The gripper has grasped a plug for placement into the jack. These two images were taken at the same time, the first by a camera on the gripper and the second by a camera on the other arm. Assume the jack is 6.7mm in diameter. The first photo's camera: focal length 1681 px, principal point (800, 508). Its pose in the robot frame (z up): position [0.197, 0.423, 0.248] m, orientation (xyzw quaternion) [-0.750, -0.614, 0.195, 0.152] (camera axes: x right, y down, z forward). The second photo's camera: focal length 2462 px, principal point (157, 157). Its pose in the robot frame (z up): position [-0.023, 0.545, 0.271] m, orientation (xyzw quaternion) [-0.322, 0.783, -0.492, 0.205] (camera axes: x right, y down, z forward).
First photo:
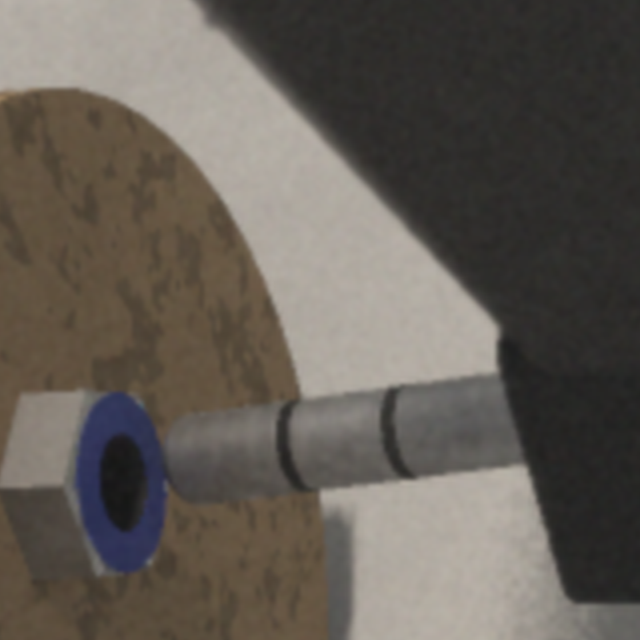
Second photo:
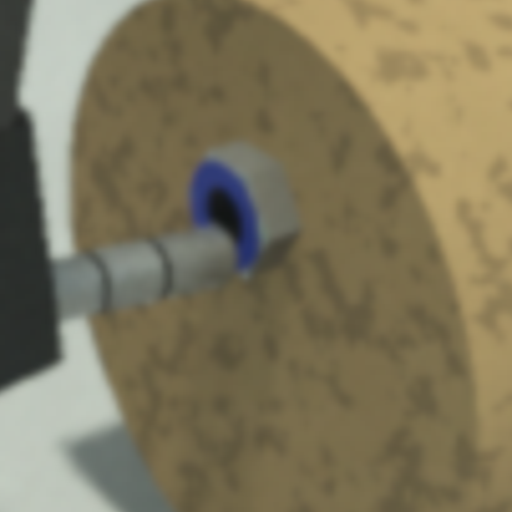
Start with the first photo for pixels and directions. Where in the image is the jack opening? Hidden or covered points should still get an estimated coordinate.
(123, 482)

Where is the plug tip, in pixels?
(179, 462)

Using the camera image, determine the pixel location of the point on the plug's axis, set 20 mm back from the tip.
(450, 426)

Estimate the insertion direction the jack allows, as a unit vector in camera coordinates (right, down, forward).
[-0.99, 0.05, 0.09]

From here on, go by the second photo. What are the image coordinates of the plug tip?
(224, 255)

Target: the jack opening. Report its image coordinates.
(224, 216)

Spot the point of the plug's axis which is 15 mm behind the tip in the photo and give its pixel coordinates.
(105, 280)

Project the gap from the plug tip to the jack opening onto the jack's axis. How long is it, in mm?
2.2 mm

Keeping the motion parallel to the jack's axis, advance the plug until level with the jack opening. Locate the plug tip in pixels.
(241, 249)

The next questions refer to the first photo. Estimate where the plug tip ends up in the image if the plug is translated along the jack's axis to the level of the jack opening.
(149, 463)

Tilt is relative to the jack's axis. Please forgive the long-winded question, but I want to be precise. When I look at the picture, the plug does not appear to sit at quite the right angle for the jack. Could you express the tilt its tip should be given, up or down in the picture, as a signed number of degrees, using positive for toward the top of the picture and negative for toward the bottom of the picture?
+4°

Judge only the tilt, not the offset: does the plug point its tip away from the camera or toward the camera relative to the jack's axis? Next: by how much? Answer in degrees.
Away, 6°

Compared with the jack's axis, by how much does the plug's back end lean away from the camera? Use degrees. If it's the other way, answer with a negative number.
-6

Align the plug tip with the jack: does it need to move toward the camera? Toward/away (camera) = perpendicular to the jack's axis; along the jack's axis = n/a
Yes

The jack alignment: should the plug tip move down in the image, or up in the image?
Down
